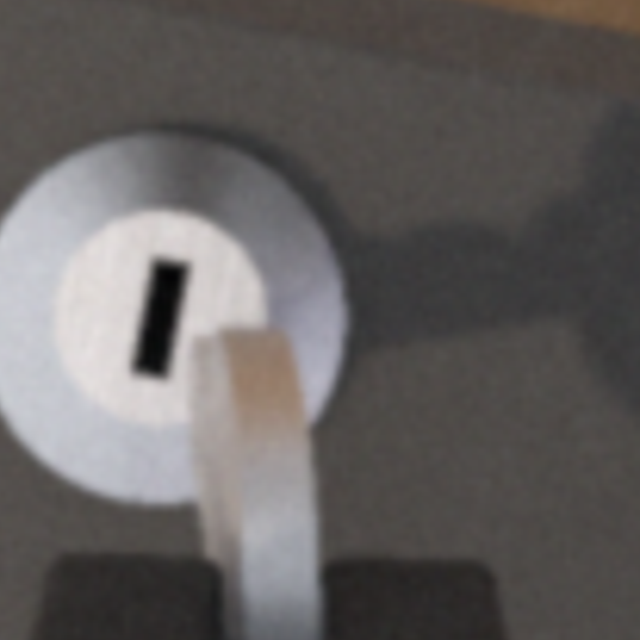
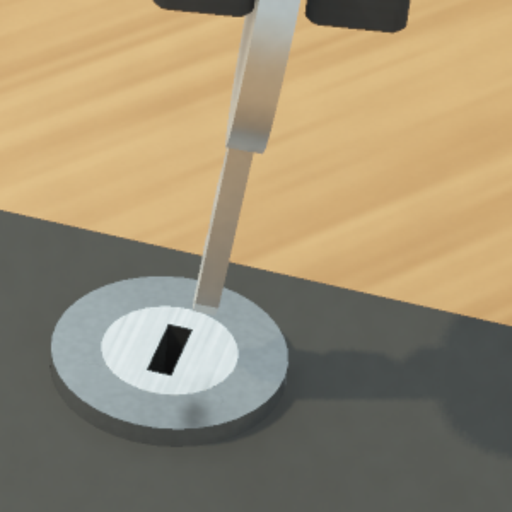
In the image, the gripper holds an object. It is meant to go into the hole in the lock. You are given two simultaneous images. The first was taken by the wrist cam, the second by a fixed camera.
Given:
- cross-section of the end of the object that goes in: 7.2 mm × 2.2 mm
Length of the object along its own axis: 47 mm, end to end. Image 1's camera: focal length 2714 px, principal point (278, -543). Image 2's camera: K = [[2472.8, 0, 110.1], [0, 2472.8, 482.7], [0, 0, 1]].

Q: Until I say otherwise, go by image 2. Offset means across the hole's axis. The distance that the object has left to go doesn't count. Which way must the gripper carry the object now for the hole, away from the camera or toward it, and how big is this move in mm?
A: Away from the camera, 1.0 mm.
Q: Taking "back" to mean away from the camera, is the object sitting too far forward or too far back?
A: too far forward
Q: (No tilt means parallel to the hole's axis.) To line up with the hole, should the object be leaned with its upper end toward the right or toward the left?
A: Its upper end should be leaned toward the left.
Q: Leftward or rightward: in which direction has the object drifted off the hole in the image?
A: Rightward
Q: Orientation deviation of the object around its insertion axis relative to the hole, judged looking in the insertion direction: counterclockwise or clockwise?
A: counterclockwise
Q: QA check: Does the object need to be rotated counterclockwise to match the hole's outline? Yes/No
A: No
